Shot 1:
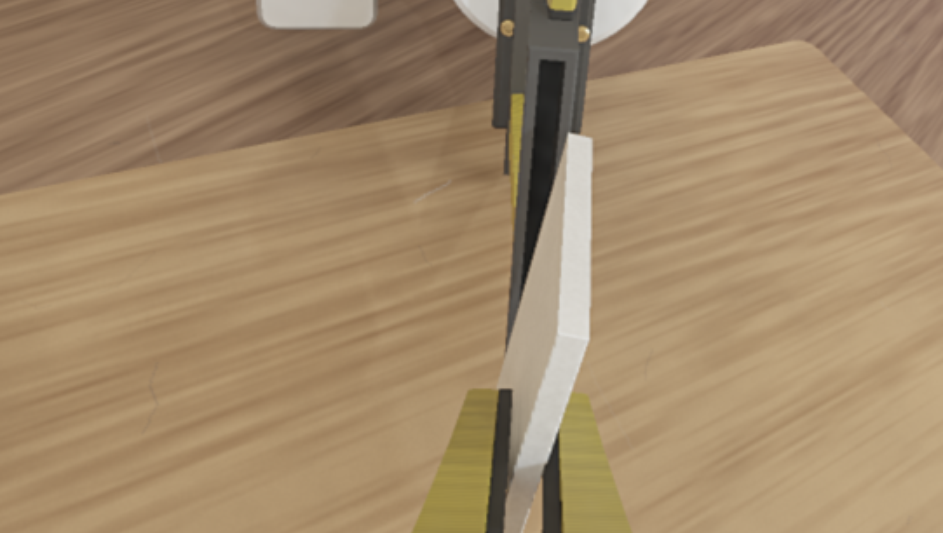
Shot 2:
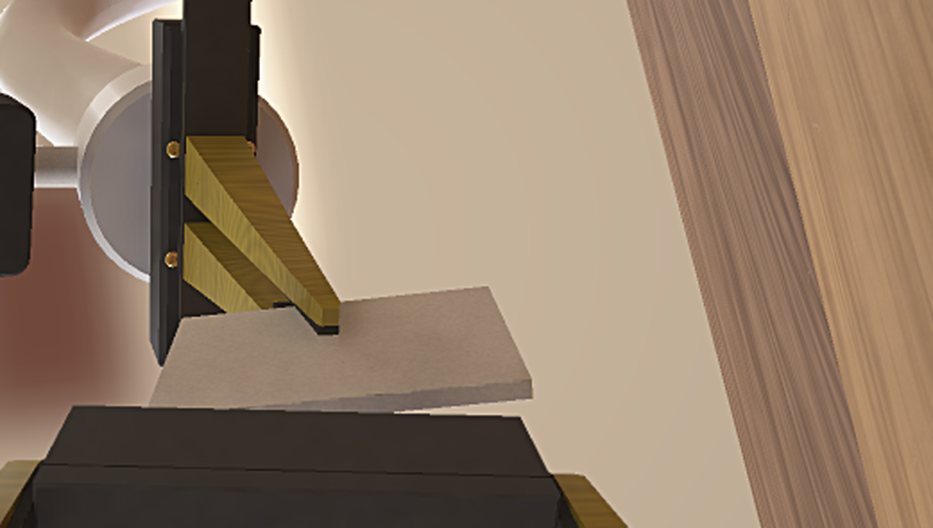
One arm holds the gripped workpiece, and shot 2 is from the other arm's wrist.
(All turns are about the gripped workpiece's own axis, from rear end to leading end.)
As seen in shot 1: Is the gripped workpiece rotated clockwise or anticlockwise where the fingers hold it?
Clockwise
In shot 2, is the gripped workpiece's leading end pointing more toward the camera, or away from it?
Toward
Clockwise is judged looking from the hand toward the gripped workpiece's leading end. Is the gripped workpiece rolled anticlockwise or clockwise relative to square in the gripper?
Clockwise
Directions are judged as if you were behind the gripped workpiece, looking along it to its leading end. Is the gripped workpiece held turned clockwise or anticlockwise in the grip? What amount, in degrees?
Clockwise, 10°
